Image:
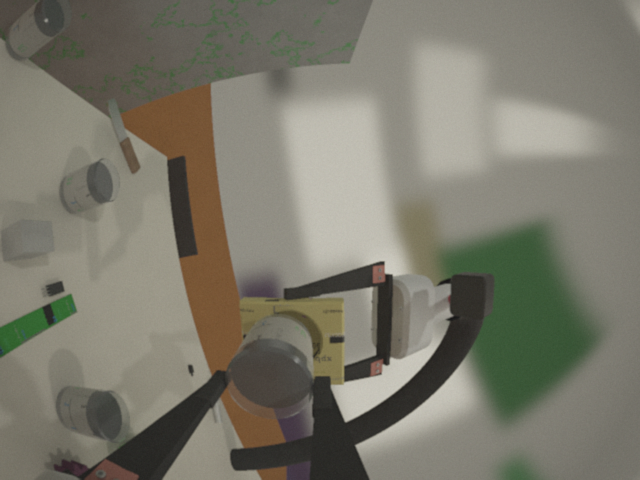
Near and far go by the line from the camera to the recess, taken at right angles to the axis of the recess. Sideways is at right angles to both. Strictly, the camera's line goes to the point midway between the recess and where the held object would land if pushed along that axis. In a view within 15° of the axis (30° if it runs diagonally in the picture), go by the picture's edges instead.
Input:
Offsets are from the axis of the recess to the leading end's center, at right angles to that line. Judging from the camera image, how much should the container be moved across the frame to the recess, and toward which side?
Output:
6 mm toward the right
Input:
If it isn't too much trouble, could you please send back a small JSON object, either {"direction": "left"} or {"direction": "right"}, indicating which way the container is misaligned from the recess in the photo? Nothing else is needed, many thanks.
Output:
{"direction": "left"}
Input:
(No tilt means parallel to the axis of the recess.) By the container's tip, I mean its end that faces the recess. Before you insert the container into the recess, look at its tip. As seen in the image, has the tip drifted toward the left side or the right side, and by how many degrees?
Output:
The left side, 4 degrees
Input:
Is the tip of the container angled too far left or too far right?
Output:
Too far left
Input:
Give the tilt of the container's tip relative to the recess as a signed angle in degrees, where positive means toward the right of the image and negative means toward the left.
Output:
-4°
